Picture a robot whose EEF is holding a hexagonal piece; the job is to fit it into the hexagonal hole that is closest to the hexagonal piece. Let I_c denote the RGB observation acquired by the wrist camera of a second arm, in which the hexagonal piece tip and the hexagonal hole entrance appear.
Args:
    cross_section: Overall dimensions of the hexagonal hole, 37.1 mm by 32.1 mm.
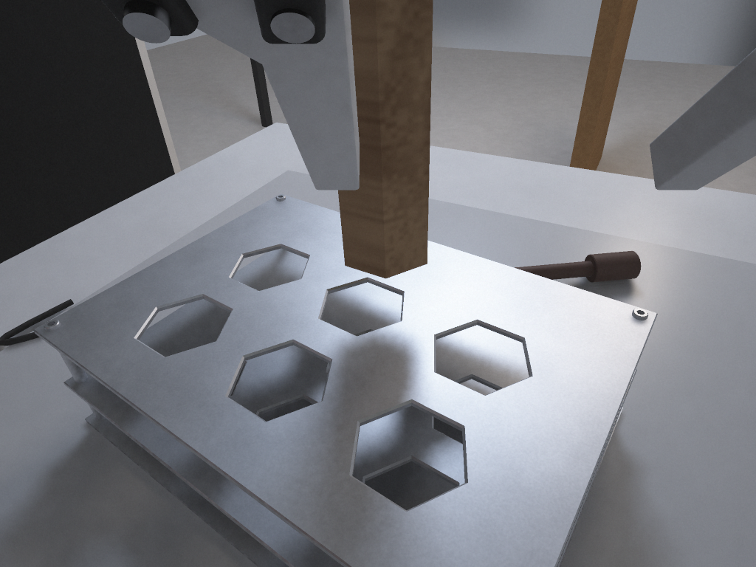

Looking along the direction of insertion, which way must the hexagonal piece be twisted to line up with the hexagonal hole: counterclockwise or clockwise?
clockwise
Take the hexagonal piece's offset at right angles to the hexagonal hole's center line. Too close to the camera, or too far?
Too close.
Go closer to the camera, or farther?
Farther.
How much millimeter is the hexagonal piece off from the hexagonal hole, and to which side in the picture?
10.4 mm to the right
